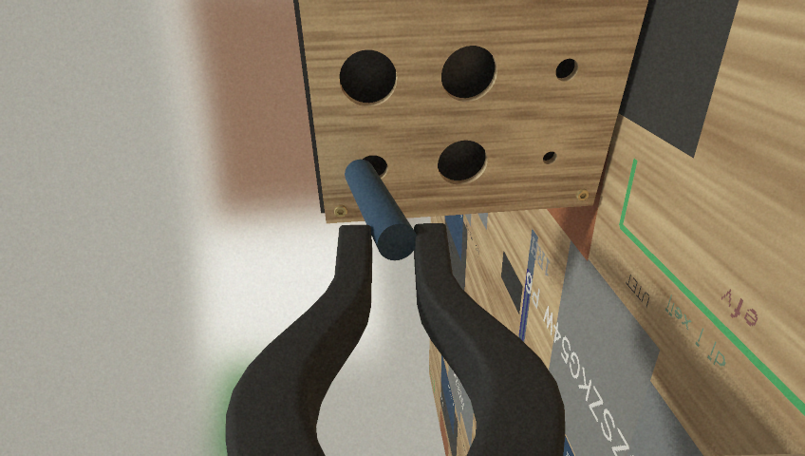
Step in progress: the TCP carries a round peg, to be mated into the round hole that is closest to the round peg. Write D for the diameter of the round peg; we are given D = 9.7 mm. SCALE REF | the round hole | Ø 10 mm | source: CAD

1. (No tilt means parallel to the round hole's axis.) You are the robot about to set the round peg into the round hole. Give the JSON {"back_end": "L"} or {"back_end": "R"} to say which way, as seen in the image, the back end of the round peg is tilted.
{"back_end": "R"}
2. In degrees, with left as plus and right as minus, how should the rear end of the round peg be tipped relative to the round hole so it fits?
+9°
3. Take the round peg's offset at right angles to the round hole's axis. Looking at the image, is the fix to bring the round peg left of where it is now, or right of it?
The fix is to bring it right.
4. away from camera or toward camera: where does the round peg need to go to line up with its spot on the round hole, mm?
away from camera, 1 mm
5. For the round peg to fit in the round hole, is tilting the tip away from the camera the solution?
No
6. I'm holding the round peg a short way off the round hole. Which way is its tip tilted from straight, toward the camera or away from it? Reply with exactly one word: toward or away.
away
